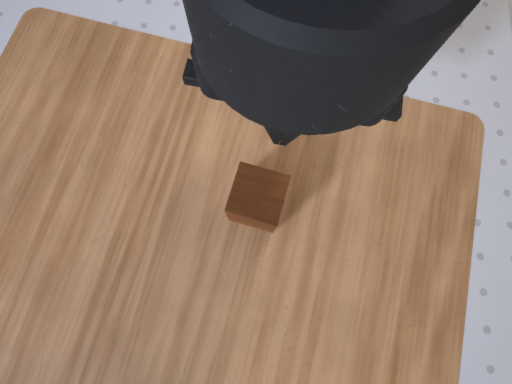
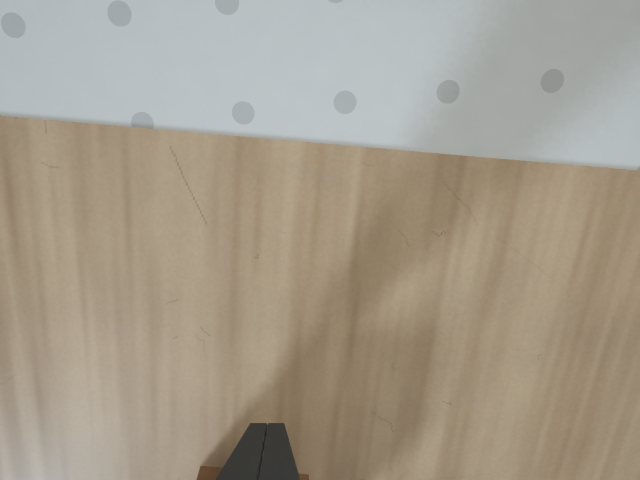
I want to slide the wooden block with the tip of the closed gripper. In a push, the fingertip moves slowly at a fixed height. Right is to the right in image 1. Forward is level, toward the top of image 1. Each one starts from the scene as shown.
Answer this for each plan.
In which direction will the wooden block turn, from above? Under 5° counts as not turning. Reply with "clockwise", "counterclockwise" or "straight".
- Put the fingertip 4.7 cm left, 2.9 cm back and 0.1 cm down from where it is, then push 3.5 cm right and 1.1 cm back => counterclockwise
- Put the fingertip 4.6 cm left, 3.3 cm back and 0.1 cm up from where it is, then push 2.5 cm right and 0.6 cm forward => clockwise
